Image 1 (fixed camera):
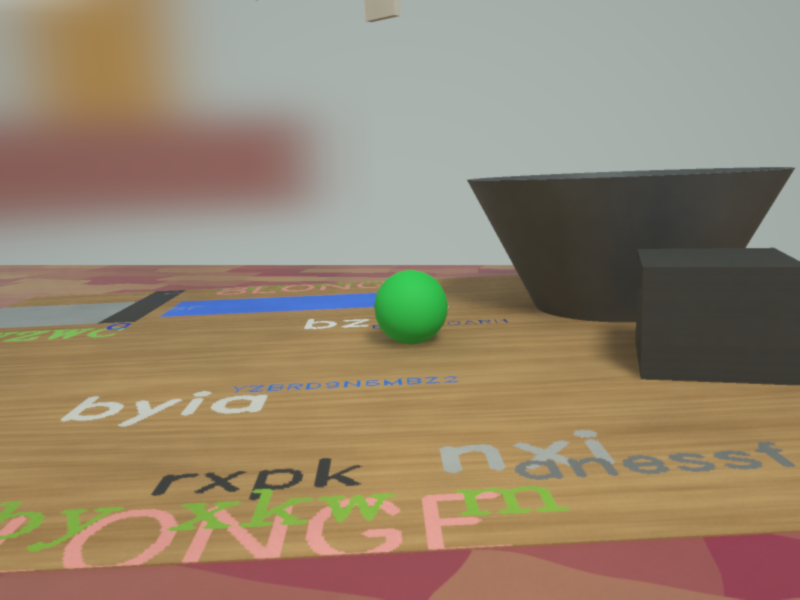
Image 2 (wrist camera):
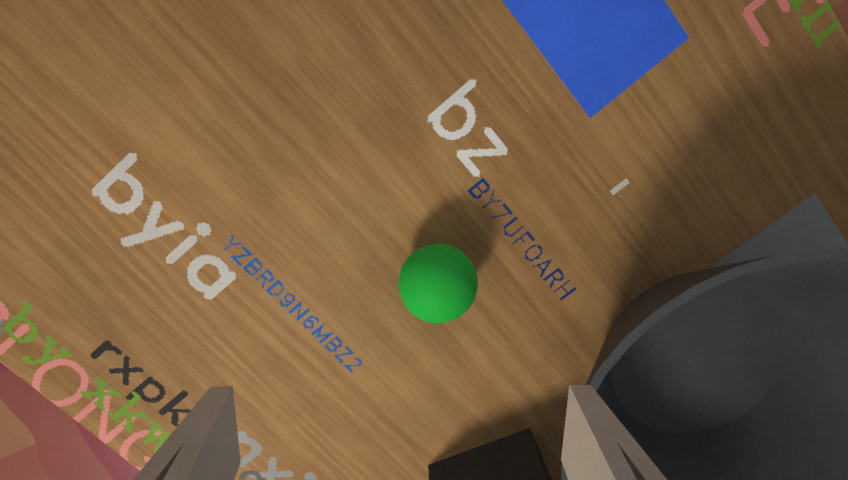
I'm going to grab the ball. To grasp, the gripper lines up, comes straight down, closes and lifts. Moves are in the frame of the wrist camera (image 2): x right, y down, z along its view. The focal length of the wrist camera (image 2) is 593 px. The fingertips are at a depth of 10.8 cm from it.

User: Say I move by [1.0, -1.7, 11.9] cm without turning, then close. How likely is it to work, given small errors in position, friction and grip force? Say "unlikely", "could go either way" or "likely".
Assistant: could go either way

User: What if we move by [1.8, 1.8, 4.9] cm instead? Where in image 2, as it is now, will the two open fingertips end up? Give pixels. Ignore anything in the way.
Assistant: [363, 435] and [588, 434]

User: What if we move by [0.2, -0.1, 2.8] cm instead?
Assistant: [282, 382] and [543, 381]

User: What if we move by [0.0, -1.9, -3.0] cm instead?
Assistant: [163, 349] and [618, 348]
